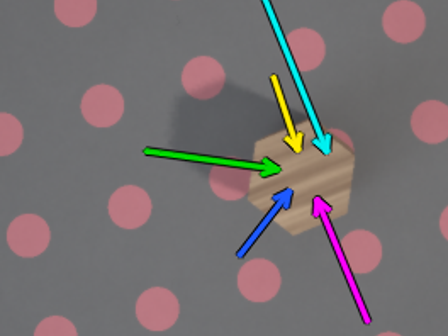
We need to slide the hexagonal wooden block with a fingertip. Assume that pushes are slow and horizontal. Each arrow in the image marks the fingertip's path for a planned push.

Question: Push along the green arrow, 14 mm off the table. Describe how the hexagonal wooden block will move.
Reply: It slides along with almost no turn.
